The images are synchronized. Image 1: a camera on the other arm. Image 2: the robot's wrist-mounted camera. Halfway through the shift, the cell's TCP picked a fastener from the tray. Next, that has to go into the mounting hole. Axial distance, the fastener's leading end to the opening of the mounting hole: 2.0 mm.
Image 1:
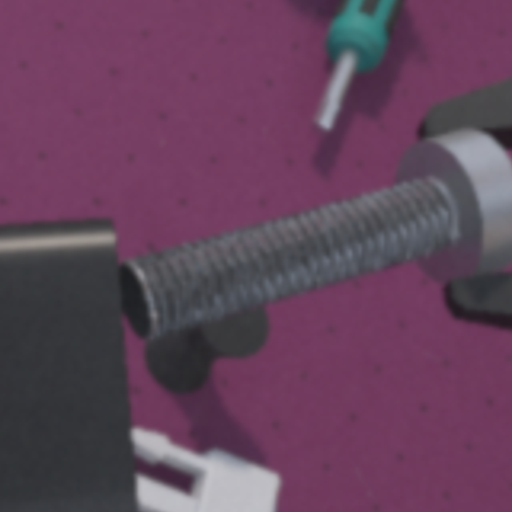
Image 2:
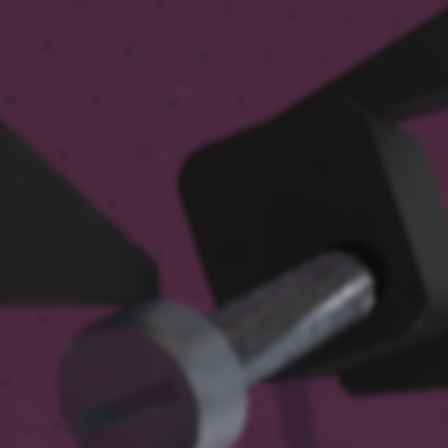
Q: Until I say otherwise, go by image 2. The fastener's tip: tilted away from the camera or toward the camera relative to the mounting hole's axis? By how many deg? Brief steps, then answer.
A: Tip at (341, 287)
30 mm back along its center line: (227, 351)
If it were straight, that would be at (259, 279)
The difference has a component of 29.1 px away from the camera
At about 8.26 px/mm, that's 29.1 / 8.26 = 3.5 mm
Its rear end leans asin(3.5 / 30) = 7° that way, so its tip points toward the camera
Final answer: 7° toward
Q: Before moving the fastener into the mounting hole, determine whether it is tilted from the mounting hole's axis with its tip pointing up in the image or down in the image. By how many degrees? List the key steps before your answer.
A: Tip at (341, 287)
30 mm back along its center line: (227, 351)
If it were straight, that would be at (259, 279)
The difference has a component of 76.2 px down in the image
At about 8.71 px/mm, that's 76.2 / 8.71 = 8.7 mm
Its rear end leans asin(8.7 / 30) = 17° that way, so its tip points up in the image
Final answer: 17° up
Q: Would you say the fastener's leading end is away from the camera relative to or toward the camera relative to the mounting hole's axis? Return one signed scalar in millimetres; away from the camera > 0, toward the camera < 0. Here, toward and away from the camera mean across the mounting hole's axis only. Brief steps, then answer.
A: Image 2: tip at (341, 287), mounting hole at (350, 278)
Image 1: tip at (133, 301), mounting hole at (116, 311)
Let g be the gap along the axis, d the offset away from image 2's camera, and s the offset downward in image 2
s ≈ 1.4 mm
In image 2 it looks 1.1 mm out along the axis: 0.3 g + 0.95 d - 0.01 s = 1.1
In image 1 it looks 1.9 mm out along the axis: 1.0 g - 0.06 d - 0.03 s = 1.9
Solving: g = 2.0 mm, d = 0.5 mm
Final answer: 0.5
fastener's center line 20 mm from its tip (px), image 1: (284, 257)
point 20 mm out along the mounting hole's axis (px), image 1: (289, 298)
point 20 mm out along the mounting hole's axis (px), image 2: (300, 271)
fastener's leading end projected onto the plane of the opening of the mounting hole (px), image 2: (345, 287)
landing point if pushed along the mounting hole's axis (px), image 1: (115, 302)
